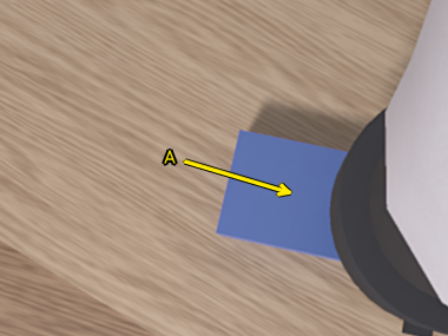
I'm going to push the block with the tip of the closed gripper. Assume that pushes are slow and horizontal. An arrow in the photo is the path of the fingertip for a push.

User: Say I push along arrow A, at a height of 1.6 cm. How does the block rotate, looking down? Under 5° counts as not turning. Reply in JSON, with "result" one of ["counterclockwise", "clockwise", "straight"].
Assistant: {"result": "straight"}
